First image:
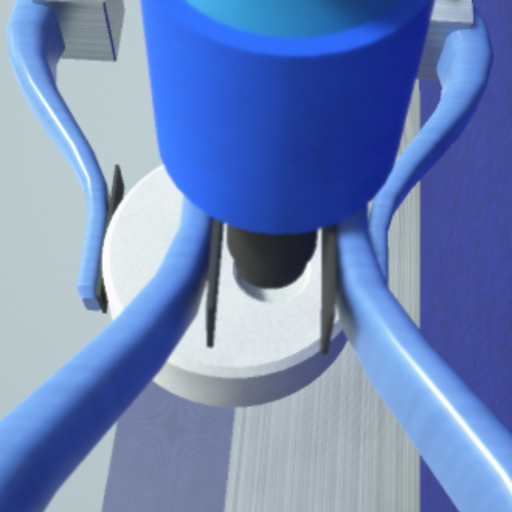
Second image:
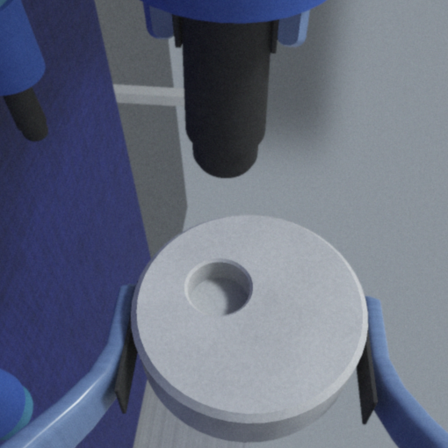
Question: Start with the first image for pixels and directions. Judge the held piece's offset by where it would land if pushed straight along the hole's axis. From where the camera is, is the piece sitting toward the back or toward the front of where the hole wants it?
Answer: front
